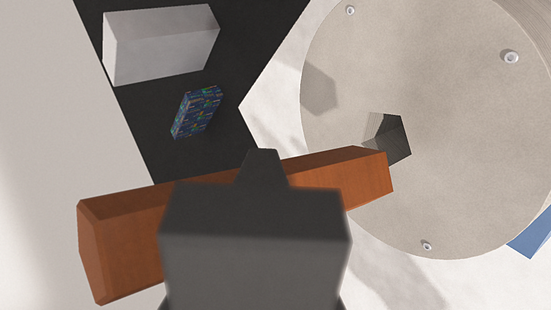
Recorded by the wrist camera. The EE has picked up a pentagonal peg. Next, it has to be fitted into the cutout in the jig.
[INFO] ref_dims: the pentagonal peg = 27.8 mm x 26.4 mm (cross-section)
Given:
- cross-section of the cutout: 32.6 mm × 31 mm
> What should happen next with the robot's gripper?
Swing the pentagonal peg's back end 7° toward the bottom of the picture and 9° further from the camera, pivoting on its tip. Move the pentagonal peg 11.8 mm toward the top of the picture and 11.4 mm further from the camera. Then guide it straight in.
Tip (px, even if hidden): (368, 173)
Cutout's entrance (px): (384, 139)
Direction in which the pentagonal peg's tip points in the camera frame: [0.76, -0.15, 0.64]
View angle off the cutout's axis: 41°
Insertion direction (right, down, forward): [0.79, -0.31, 0.53]
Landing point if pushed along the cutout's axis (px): (411, 152)
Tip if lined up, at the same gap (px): (341, 157)
